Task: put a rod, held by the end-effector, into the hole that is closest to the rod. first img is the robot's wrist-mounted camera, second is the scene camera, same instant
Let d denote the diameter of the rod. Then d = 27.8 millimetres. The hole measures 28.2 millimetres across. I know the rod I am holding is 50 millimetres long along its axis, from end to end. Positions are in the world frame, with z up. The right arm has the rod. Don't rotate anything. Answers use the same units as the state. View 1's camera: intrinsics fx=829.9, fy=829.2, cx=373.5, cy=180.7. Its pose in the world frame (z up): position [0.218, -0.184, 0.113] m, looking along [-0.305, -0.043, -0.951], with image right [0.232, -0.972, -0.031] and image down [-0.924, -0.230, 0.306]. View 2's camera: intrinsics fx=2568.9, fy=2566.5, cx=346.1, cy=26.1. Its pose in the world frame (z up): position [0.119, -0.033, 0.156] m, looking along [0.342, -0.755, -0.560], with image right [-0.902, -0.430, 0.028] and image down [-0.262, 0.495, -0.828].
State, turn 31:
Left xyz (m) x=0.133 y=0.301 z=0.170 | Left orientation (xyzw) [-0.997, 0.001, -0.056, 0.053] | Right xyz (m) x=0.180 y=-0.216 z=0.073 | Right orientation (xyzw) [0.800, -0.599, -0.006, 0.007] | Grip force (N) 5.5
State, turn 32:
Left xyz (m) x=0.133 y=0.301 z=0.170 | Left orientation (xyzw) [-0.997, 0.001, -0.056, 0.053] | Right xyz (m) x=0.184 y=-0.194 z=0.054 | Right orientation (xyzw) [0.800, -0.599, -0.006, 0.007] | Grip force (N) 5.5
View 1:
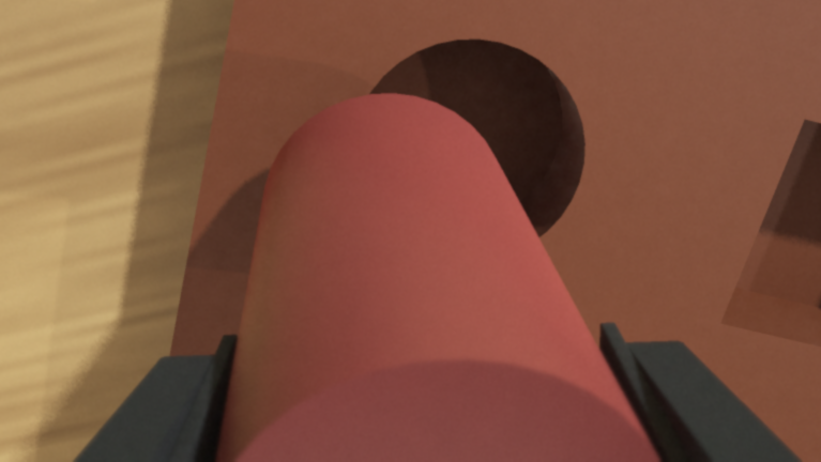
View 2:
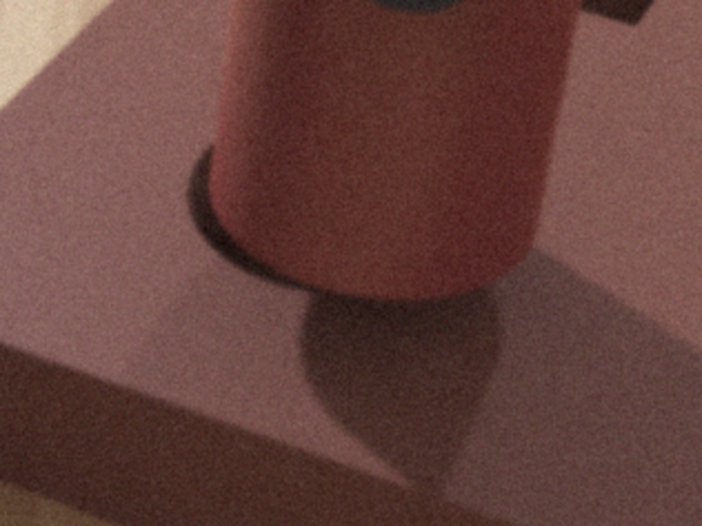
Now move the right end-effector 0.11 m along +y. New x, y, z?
x=0.184 y=-0.084 z=0.054
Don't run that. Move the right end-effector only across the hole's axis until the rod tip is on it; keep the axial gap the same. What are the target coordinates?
x=0.191 y=-0.203 z=0.054
